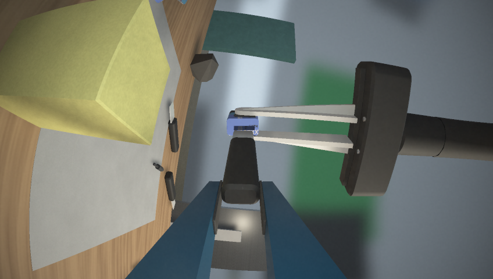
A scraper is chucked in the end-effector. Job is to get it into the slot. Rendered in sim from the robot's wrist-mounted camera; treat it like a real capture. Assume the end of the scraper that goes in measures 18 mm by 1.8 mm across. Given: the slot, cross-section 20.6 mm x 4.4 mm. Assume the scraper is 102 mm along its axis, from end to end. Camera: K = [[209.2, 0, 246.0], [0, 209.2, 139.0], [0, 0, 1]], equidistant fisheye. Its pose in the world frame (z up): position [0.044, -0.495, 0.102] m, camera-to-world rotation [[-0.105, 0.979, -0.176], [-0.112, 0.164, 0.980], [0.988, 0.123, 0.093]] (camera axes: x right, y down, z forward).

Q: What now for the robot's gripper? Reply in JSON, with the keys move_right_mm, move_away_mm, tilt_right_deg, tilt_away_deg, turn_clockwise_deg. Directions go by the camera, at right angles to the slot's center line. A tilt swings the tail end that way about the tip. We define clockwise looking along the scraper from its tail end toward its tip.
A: {"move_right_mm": 0.6, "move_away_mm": 0.6, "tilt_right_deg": 0, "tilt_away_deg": 0, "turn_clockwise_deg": -2}

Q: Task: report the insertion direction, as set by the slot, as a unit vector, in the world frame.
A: [-0.51, 0.86, 0.05]

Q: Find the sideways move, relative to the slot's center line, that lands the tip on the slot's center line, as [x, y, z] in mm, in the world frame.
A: [0.5, 0.3, 0.7]

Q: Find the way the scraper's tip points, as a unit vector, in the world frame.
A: [-0.51, 0.86, 0.04]

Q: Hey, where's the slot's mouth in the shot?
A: (244, 127)

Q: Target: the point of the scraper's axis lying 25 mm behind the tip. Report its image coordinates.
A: (242, 140)

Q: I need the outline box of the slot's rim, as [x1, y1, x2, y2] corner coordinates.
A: [233, 125, 254, 130]

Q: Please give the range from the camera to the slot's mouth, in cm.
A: 20.7 cm

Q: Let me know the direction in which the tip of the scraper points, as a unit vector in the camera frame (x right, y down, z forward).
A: [0.00, -0.36, 0.93]

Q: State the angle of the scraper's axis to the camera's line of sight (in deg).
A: 19°

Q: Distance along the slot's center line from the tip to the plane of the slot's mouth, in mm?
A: Hard to tell from this far: about 0 to 20 mm. A closer look would help.

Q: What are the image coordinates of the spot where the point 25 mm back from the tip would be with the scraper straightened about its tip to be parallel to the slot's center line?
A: (242, 140)

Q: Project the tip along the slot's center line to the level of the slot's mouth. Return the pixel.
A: (243, 127)
